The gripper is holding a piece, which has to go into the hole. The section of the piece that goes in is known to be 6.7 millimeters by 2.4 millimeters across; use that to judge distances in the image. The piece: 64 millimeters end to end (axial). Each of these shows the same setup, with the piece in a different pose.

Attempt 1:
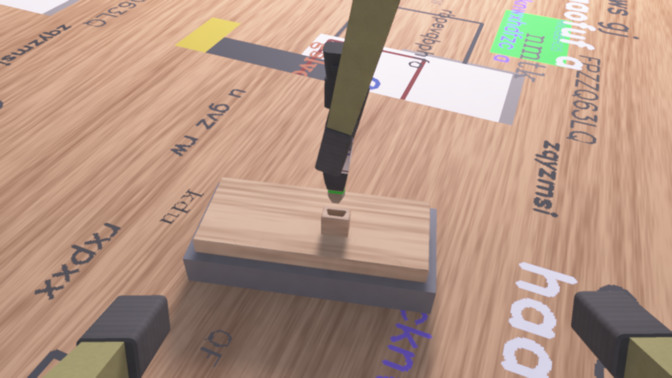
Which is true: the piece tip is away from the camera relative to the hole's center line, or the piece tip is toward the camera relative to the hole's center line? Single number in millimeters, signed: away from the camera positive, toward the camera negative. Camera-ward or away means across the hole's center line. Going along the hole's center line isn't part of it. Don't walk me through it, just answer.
0.0

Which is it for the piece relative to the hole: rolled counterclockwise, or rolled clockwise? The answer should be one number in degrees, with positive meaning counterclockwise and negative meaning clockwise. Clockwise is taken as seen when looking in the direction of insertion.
0

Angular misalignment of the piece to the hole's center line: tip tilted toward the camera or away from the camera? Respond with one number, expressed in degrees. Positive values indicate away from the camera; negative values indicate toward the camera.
0

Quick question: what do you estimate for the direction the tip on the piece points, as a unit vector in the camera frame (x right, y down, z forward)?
[-0.03, 0.74, 0.68]

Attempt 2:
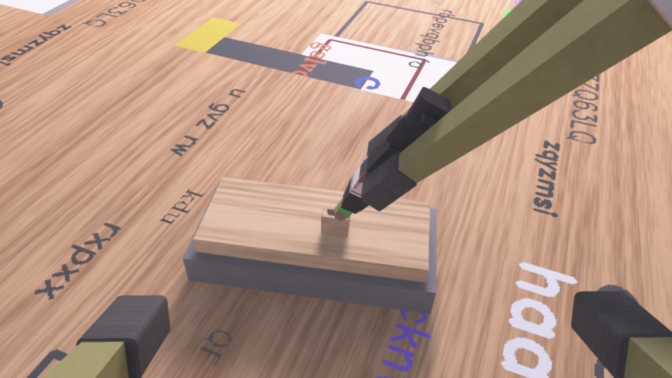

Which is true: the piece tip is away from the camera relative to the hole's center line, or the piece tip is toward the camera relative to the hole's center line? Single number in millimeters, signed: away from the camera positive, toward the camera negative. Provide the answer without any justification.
-4.7

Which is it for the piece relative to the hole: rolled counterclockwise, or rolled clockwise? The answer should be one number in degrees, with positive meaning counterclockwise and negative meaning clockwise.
1

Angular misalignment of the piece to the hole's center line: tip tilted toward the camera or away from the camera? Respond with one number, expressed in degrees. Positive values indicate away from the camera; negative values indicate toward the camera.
5

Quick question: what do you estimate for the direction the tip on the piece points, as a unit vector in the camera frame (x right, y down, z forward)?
[-0.46, 0.59, 0.66]

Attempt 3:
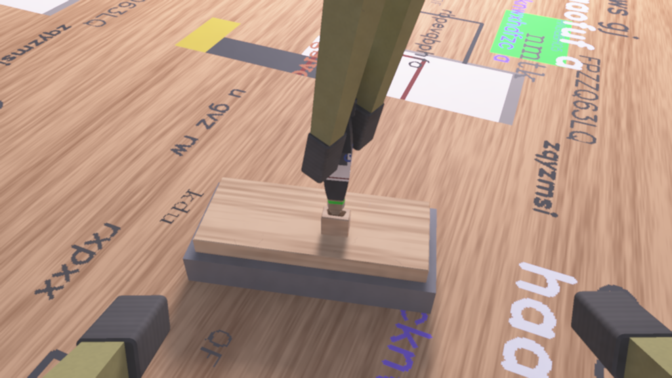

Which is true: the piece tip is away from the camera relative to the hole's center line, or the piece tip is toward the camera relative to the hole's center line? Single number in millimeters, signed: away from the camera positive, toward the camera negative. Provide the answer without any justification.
-2.3

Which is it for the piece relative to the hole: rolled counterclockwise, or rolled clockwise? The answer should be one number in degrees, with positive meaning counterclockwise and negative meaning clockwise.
3

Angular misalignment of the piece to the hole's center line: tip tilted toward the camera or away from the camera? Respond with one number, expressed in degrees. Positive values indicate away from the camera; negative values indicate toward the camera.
-6

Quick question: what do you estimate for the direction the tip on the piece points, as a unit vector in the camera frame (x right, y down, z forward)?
[-0.04, 0.80, 0.59]

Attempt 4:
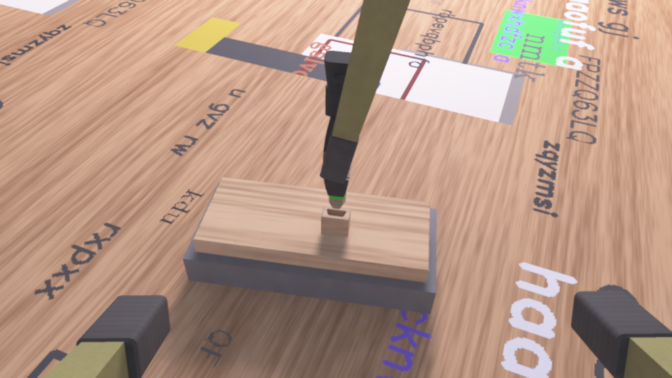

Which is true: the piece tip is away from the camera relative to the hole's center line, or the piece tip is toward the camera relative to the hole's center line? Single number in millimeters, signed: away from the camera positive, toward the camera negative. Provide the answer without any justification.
0.0

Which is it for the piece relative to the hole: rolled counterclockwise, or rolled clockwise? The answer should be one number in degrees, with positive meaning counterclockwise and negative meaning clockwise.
0

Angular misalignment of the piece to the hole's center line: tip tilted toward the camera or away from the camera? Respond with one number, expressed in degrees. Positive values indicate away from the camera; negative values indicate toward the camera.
0

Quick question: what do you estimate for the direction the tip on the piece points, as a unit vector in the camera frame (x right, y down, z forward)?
[-0.03, 0.73, 0.68]

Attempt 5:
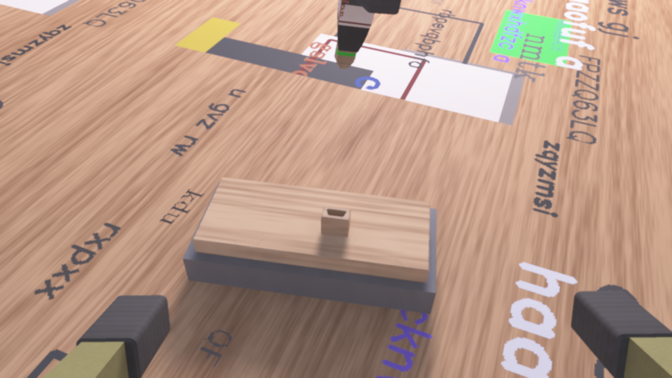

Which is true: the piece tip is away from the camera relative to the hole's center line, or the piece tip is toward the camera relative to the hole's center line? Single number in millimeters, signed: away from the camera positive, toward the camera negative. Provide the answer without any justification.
4.4

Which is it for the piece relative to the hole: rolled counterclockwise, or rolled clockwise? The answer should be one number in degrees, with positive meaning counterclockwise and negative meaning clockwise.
10

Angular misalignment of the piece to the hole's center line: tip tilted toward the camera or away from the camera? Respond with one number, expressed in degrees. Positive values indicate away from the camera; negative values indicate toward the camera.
11

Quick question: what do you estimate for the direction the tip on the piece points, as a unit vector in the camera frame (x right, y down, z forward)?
[-0.15, 0.58, 0.80]

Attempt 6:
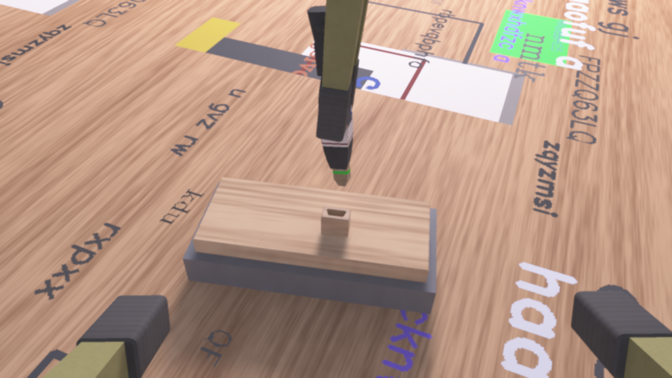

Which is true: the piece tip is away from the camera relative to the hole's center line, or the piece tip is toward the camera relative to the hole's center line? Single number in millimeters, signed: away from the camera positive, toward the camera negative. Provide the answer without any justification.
0.4

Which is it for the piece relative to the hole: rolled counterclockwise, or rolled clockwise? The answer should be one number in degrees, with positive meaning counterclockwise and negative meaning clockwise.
-5

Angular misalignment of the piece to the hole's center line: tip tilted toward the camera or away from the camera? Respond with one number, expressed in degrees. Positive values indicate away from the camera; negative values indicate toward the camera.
-9

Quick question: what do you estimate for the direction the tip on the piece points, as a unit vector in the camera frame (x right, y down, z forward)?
[0.09, 0.83, 0.55]

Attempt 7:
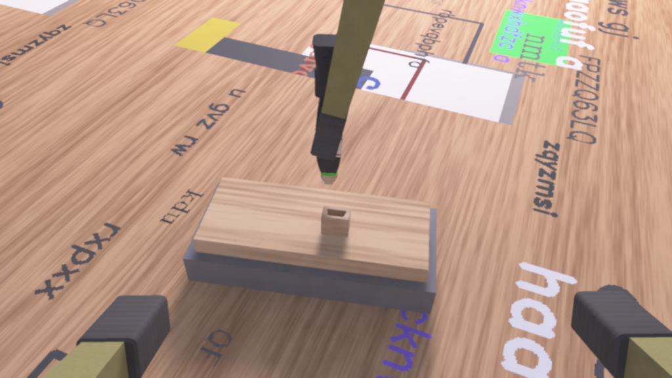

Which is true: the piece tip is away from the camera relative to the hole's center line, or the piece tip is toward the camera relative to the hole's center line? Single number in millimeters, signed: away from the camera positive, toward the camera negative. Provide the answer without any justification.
11.6

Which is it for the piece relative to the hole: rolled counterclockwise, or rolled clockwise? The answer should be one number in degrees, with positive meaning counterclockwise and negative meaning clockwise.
6

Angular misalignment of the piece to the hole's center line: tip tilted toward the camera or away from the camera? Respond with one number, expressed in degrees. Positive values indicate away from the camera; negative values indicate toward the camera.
4

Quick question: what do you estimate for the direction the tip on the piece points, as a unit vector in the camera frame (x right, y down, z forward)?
[-0.02, 0.68, 0.73]

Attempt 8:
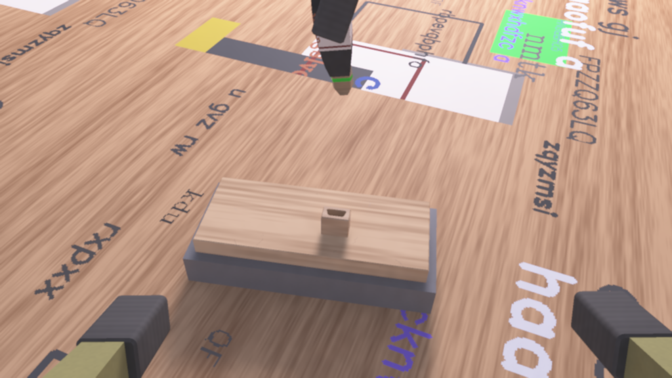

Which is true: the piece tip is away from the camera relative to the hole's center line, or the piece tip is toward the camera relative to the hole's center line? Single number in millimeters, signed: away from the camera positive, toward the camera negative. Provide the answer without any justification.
-1.0

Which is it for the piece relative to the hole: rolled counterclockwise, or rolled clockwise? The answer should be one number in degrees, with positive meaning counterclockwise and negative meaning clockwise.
4

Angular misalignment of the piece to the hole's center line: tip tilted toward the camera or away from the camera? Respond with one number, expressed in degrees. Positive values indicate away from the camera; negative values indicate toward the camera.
5

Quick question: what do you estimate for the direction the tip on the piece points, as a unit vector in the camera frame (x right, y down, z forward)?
[0.13, 0.67, 0.73]
